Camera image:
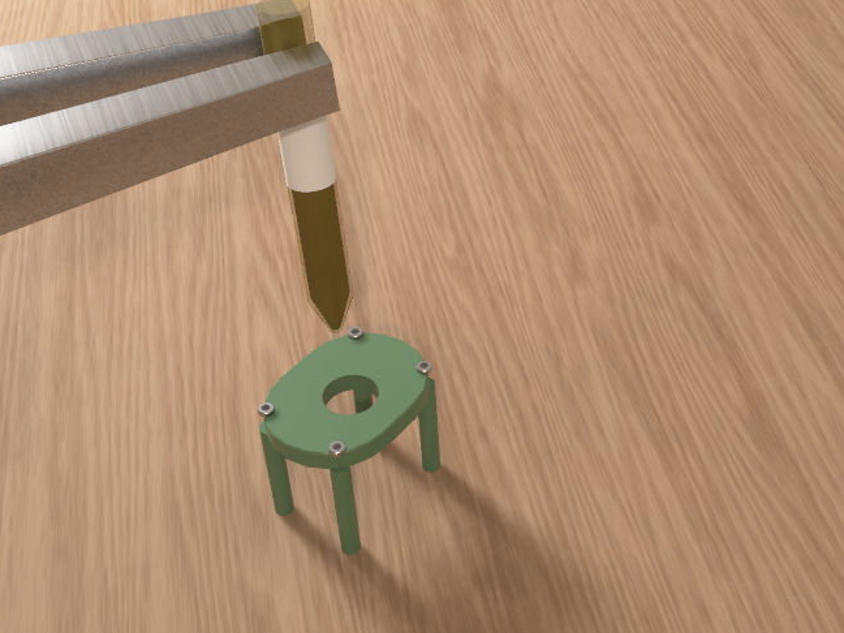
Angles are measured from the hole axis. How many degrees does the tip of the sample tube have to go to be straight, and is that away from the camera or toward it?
7°, away from the camera

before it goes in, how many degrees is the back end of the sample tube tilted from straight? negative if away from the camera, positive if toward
-7°

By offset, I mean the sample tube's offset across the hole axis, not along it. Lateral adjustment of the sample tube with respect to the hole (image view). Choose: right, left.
Right

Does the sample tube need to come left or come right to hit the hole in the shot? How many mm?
Right, 2 mm

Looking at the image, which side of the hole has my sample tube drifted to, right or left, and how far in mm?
Left, 2 mm
